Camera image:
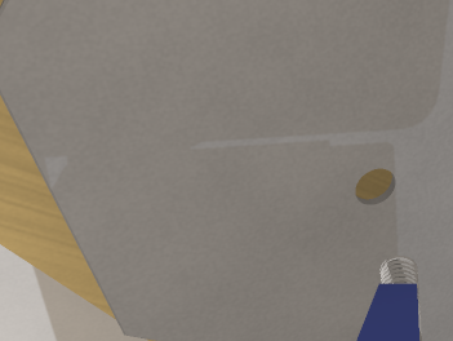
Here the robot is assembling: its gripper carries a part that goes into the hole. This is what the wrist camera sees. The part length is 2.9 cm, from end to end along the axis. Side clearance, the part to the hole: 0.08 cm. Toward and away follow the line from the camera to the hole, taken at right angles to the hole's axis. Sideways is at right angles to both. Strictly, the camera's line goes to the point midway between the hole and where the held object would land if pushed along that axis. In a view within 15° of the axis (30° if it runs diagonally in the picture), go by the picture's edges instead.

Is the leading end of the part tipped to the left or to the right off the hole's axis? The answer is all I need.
Right

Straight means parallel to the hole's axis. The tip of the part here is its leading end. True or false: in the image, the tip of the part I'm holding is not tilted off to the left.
True

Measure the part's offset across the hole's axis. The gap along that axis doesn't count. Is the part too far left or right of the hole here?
left

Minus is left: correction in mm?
4 mm

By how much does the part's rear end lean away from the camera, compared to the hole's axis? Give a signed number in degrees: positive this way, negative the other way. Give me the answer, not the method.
-8.7

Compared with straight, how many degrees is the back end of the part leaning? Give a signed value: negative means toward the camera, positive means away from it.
-8.7°

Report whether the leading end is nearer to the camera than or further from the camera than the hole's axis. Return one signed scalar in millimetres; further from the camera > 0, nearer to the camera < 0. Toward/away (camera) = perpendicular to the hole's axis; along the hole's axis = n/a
0

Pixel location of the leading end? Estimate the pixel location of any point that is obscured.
(399, 269)

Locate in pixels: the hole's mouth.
(375, 186)

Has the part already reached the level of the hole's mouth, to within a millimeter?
No

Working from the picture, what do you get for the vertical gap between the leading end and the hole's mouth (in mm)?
19 mm

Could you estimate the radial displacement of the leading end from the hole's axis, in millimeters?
4 mm
